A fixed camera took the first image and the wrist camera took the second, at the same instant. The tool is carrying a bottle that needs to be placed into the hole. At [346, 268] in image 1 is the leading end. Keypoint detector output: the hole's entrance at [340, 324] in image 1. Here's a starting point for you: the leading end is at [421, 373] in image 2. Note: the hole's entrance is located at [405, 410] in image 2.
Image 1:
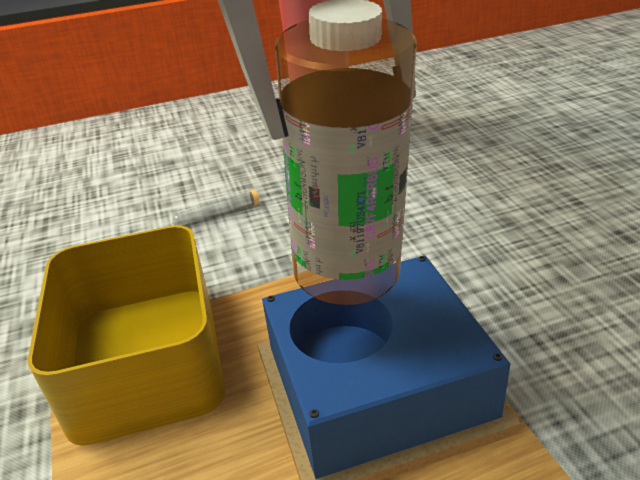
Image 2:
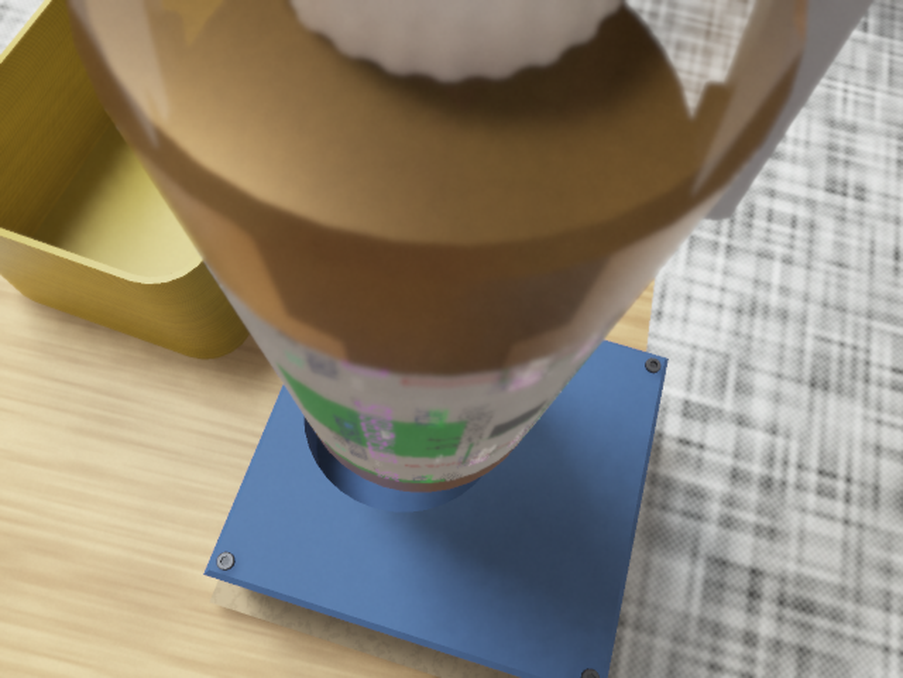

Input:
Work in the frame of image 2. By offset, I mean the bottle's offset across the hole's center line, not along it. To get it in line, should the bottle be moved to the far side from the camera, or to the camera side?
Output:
To the far side from the camera, 3.8 mm.

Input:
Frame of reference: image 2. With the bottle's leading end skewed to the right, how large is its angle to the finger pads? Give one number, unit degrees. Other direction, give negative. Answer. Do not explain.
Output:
-1

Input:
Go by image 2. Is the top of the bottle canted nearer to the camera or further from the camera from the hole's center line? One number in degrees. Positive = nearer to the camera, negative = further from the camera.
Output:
4

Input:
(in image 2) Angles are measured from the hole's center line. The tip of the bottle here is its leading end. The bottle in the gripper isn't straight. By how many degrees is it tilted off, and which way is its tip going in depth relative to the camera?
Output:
4°, tip away from the camera

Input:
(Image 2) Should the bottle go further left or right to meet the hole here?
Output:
left

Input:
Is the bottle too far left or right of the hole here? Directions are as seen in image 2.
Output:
right
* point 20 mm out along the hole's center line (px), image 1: [338, 300]
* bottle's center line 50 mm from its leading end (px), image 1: [346, 200]
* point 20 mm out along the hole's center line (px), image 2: [405, 390]
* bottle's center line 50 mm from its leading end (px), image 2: [425, 306]
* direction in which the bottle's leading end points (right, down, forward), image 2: [-0.07, 0.31, 0.95]
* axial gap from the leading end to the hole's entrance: 45.5 mm
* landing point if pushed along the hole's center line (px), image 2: [419, 421]
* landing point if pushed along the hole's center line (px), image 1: [350, 324]

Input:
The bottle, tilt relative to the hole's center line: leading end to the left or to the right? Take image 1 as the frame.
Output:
left

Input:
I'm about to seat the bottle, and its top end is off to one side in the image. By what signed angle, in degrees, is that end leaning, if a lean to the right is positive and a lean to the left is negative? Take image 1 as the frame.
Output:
3°

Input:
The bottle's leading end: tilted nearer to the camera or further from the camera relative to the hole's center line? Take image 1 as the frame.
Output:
further

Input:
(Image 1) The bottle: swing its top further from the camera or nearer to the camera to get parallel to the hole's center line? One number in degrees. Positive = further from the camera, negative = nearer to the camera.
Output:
4

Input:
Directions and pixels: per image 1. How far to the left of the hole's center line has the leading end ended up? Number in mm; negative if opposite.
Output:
-6.0

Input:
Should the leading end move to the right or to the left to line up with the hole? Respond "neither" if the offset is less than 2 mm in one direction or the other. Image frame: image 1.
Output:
left
